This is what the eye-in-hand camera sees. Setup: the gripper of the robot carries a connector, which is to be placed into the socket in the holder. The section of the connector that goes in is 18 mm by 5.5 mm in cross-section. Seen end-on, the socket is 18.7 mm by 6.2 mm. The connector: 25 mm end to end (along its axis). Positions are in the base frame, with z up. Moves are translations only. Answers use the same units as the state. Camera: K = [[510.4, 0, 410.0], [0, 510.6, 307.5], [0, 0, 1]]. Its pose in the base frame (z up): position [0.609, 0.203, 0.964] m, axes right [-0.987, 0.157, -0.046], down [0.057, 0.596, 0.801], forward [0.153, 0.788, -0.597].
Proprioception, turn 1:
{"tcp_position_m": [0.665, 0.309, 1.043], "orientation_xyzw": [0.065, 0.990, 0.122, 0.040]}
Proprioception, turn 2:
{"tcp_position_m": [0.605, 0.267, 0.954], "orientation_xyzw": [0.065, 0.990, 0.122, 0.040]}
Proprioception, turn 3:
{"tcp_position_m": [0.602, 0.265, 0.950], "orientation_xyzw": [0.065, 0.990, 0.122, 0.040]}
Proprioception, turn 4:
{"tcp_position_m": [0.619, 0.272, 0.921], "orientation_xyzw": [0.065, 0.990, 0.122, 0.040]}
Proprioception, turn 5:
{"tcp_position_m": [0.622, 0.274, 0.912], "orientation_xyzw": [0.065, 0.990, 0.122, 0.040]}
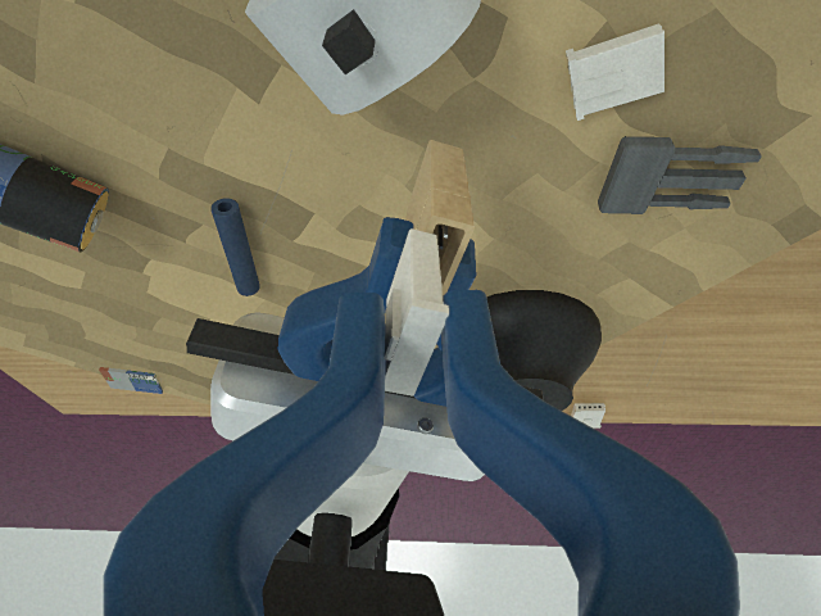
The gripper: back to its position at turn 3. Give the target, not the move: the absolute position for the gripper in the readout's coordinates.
[0.602, 0.265, 0.950]
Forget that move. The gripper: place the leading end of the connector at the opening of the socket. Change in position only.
[-0.005, 0.004, -0.004]
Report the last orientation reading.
[0.065, 0.990, 0.122, 0.040]
